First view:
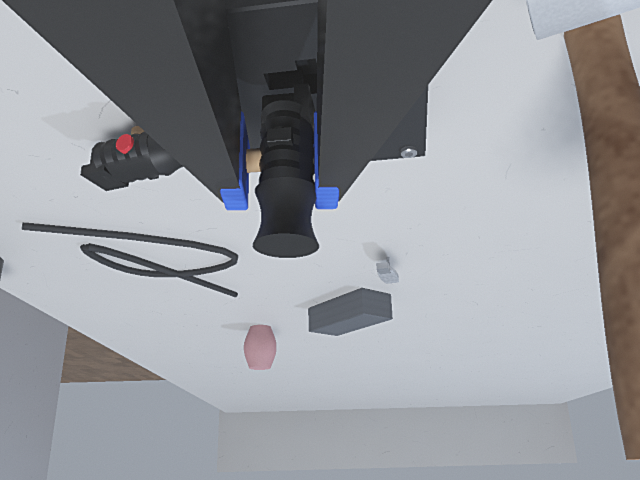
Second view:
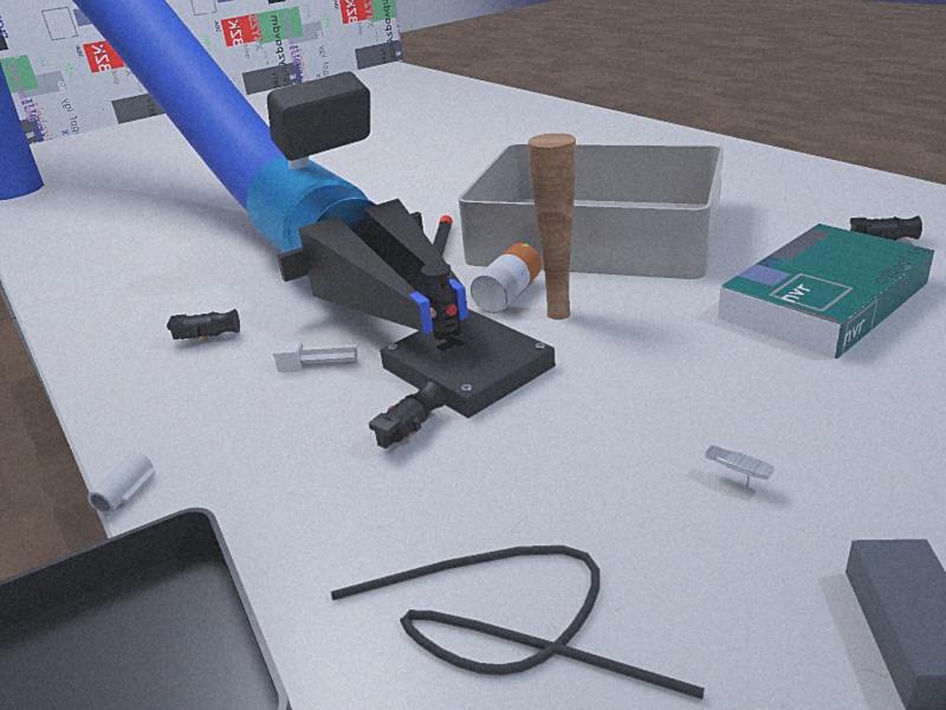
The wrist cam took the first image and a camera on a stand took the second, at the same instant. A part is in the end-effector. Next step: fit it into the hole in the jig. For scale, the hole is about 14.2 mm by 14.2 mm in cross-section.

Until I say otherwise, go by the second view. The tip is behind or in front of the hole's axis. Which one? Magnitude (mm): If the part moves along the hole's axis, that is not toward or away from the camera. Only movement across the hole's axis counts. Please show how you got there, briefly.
The second view: tip at (445, 334), hole at (448, 344)
The first view: tip at (288, 99), hole at (293, 79)
Let g be the gap along the axis, d the offset away from the second view's camera, and s the offset to the right in the second view
s ≈ -1.1 mm
In the second view it looks 5.2 mm out along the axis: 0.86 g + 0.5 d = 5.2
In the first view it looks 4.9 mm out along the axis: 0.79 g - 0.55 d + 0.26 s = 4.9
Solving: g = 6.3 mm, d = -0.4 mm
Answer: in front, 0.4 mm
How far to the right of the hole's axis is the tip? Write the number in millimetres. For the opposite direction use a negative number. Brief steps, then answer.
Tip at (445, 334), hole at (448, 344)
Gap along the axis ≈ 6.3 mm
Pushed straight in, it lands at (446, 344)
Its miss has a component of 2.0 px to the left
Scale that way ≈ 1.81 px/mm
Offset = 2.0 / 1.81 = 1.1 mm
Answer: -1.1
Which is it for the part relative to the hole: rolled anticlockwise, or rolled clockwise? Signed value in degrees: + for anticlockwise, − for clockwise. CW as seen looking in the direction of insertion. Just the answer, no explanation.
-1
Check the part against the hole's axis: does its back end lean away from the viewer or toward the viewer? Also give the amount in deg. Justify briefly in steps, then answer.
Tip at (445, 334)
30 mm back along its center line: (438, 286)
If it were straight, that would be at (439, 286)
The difference has a component of 0.3 px toward the viewer
At about 0.83 px/mm, that's 0.3 / 0.83 = 0.4 mm
Its back end leans asin(0.4 / 30) = 1° that way, so its tip points away from the viewer
Answer: toward, 1°
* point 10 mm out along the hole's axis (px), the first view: (293, 111)
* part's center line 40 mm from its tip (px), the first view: (286, 244)
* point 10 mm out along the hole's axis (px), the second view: (446, 328)
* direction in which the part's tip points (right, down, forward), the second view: [0.10, 0.84, 0.53]
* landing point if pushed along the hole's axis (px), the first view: (288, 79)
